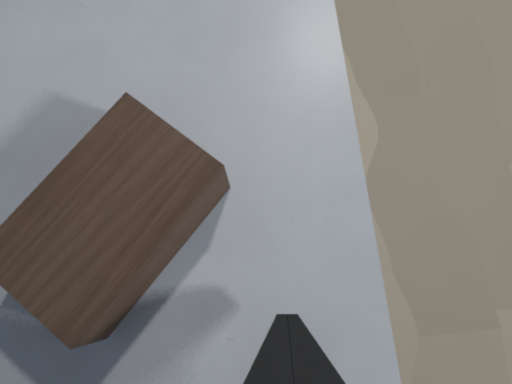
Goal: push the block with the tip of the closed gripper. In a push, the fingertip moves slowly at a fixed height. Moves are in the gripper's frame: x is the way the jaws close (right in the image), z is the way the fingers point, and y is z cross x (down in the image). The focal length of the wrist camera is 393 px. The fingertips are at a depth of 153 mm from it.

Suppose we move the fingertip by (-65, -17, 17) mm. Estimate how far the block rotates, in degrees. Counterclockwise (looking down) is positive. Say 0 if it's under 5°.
-14

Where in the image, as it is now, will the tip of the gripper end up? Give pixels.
(123, 259)

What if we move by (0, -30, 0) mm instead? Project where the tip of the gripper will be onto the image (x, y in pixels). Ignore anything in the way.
(288, 259)

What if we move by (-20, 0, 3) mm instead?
(235, 314)

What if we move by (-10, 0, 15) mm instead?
(261, 291)

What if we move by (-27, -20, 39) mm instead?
(222, 222)
